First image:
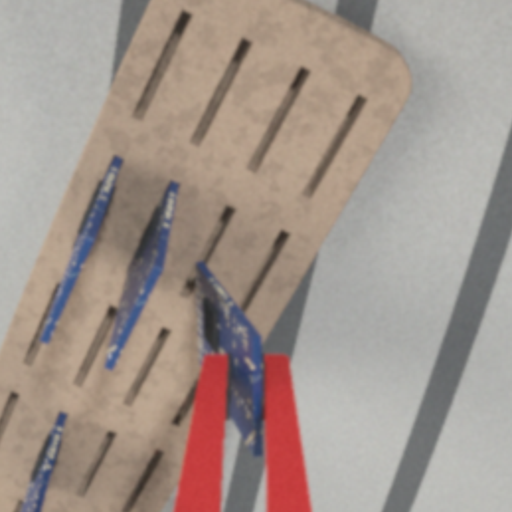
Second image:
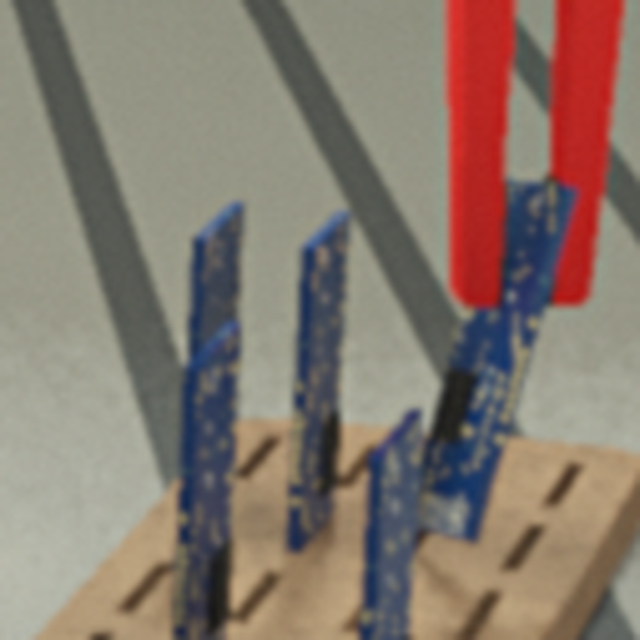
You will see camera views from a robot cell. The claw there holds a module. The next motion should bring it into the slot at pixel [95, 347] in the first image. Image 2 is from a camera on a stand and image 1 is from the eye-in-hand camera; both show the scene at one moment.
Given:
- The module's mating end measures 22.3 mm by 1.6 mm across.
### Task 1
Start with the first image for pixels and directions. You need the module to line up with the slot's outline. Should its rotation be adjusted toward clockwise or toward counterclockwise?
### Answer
It should be adjusted toward clockwise.

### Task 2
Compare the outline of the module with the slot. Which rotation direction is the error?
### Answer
Counterclockwise

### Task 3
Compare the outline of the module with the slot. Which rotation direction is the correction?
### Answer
Clockwise

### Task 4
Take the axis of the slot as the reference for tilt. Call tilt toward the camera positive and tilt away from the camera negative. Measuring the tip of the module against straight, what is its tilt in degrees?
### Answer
-13°

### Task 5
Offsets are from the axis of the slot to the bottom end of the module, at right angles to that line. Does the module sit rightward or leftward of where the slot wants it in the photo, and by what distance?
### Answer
Rightward, 20.5 mm

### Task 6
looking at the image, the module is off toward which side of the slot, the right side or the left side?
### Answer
the right side

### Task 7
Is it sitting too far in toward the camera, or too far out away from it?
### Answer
Too far in toward the camera

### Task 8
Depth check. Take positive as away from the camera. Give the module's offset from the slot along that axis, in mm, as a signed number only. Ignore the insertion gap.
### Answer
-15.6

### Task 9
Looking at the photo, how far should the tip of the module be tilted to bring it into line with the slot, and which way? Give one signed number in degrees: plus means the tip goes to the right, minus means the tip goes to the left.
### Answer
14°
